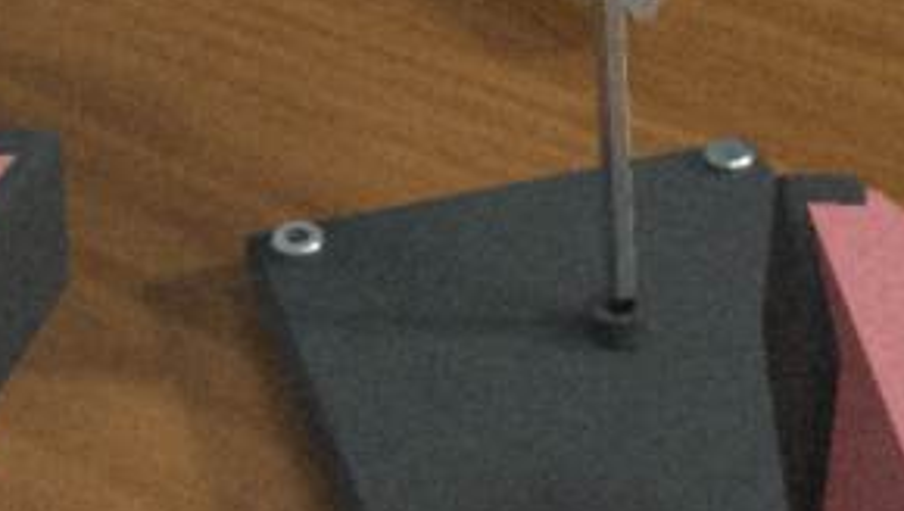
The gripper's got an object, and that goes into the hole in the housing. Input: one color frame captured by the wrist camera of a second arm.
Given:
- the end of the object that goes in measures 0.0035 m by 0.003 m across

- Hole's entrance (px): (619, 304)
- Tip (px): (621, 291)
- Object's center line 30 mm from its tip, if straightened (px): (632, 64)
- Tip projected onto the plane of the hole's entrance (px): (620, 303)
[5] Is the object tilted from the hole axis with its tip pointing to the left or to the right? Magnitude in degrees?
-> Right, 4°
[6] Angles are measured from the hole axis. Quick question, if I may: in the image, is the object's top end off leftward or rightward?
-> It is off 4° leftward.
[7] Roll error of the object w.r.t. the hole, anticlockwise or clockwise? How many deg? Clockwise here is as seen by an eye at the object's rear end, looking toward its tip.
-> Hard to tell from this view: somewhere between 26° clockwise and 13° anticlockwise. A closer look or another angle would help.
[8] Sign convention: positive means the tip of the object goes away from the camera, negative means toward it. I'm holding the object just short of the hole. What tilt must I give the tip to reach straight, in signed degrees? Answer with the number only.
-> -2
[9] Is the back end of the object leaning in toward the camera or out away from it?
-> toward
